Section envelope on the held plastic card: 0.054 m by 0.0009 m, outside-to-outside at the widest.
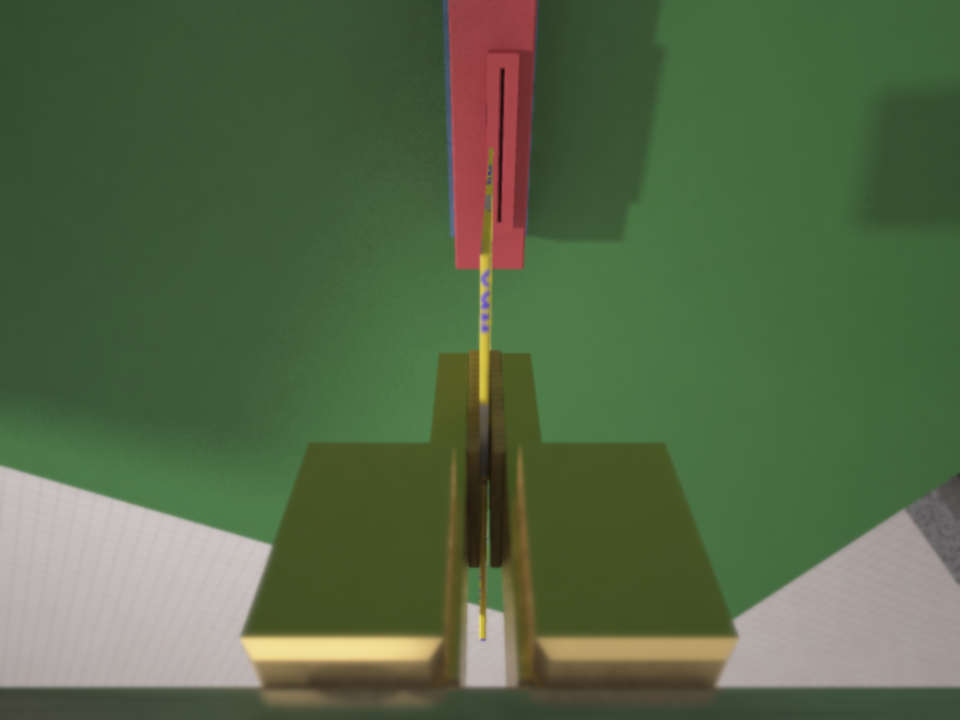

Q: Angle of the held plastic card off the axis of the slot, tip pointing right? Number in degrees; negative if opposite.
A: 1

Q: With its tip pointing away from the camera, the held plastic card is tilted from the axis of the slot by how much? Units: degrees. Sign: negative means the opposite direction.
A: 11

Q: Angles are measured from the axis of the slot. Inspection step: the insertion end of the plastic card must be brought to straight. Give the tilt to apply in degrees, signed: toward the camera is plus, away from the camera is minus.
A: 11°

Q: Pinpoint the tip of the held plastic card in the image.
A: [490, 263]

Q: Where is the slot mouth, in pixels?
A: [501, 151]

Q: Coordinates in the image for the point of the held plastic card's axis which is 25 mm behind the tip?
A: [489, 298]

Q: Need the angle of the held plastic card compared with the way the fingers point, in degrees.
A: 8°

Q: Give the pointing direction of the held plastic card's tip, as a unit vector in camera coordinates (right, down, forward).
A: [0.02, -0.44, 0.90]

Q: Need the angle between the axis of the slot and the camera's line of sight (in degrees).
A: 18°

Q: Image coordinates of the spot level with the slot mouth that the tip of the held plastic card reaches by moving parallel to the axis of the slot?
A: [486, 153]

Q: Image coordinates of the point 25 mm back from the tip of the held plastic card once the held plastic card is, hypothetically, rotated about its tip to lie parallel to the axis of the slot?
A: [491, 319]

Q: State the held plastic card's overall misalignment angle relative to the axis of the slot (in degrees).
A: 11°
